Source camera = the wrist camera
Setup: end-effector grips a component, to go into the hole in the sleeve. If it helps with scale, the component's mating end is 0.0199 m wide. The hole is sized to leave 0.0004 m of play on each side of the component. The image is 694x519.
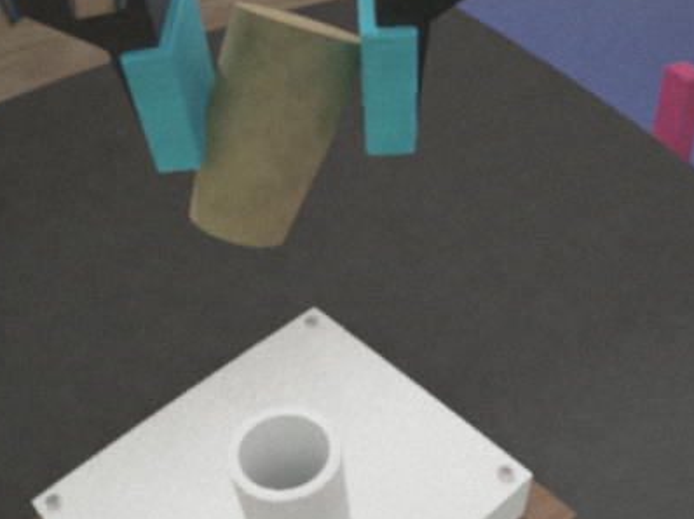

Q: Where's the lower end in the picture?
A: [237, 225]
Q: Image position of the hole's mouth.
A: [283, 451]
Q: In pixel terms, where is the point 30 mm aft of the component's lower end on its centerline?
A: [293, 48]
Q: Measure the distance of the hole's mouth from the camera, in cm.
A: 17.0 cm
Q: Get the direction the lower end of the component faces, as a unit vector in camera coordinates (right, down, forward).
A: [-0.33, 0.79, 0.51]
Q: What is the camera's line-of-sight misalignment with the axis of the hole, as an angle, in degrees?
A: 36°
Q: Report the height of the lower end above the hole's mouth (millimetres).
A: 61.0 mm
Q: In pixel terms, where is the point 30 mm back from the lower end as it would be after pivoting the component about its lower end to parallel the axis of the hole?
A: [206, 59]
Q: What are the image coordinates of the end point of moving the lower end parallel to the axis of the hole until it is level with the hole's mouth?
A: [283, 447]
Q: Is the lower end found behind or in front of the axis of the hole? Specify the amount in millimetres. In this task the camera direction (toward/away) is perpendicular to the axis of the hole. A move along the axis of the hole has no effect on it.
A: Behind, 1.1 mm
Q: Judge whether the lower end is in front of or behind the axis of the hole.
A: Behind
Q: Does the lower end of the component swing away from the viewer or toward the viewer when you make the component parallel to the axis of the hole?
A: Away
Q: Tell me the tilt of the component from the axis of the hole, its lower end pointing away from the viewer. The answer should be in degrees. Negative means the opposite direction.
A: -15
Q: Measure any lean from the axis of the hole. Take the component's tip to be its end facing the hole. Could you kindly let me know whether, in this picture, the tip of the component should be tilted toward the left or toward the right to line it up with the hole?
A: The tip should be tilted toward the right.
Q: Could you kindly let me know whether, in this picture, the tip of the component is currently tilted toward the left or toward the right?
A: The tip is tilted toward the left.
